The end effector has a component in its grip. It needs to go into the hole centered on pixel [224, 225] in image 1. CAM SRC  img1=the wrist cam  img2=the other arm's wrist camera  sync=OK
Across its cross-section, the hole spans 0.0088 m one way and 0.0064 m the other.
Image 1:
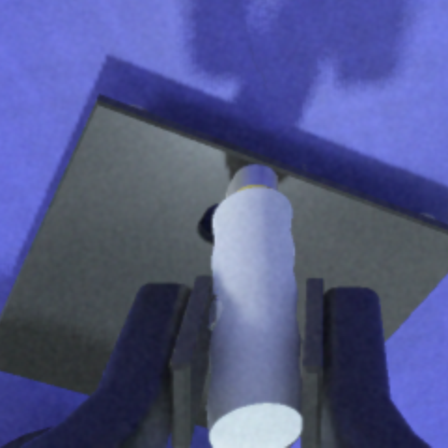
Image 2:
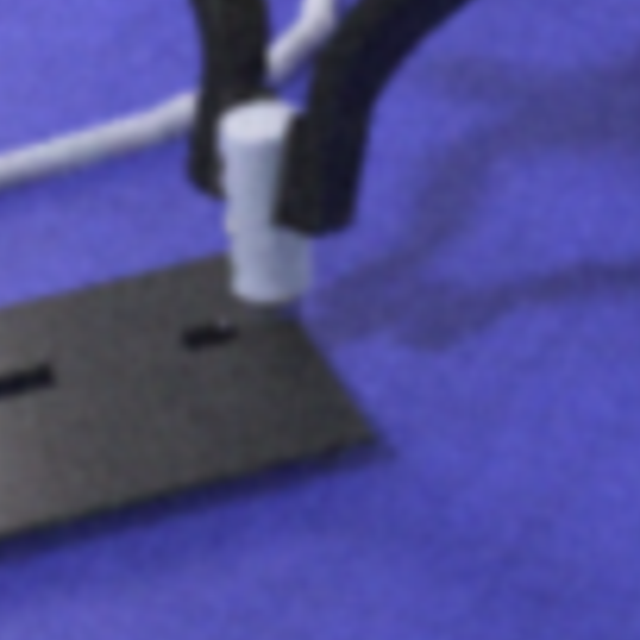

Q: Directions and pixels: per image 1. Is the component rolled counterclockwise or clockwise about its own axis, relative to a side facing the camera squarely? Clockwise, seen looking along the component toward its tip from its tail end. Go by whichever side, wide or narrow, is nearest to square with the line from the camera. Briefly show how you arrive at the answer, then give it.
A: Across its tip, its midline runs from (232, 180) to (271, 189)
Square to the camera, that would run from (230, 185) to (273, 183)
So it's rolled about 22° clockwise
=> clockwise
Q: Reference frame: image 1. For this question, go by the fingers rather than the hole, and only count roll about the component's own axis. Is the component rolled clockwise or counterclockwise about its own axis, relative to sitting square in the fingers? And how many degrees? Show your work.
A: Across its tip, its midline runs from (232, 180) to (271, 189)
Square in the fingers, that would run from (230, 186) to (273, 183)
So it's rolled about 23° clockwise
=> clockwise, 23 degrees
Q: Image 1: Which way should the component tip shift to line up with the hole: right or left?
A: left
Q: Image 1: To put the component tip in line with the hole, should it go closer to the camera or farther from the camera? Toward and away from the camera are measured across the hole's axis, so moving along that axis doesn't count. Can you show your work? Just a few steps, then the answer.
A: Image 1: tip at (251, 184), hole at (224, 225)
Image 2: tip at (276, 309), hole at (209, 334)
Let g be the gap along the axis, d the offset away from image 1's camera, and s the offset to the right in image 1
s ≈ 2.9 mm
In image 1 it looks -5.5 mm out along the axis: 0.76 g + 0.66 d - 0.01 s = -5.5
In image 2 it looks 2.2 mm out along the axis: 0.85 g - 0.25 d - 0.45 s = 2.2
Solving: g = 1.3 mm, d = -9.7 mm
=> farther
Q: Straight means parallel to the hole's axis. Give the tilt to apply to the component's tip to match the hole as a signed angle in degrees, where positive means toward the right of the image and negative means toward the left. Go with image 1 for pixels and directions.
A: +7°
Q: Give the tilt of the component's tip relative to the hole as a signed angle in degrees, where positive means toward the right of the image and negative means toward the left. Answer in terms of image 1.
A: -7°
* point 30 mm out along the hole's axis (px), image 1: (188, 445)
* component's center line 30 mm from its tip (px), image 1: (256, 415)
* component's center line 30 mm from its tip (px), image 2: (261, 131)
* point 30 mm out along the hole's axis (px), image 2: (182, 145)
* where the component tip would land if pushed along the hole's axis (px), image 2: (277, 317)
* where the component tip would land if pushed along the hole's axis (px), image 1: (252, 178)
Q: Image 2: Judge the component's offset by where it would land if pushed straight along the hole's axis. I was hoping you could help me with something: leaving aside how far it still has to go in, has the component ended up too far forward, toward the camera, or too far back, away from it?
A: back
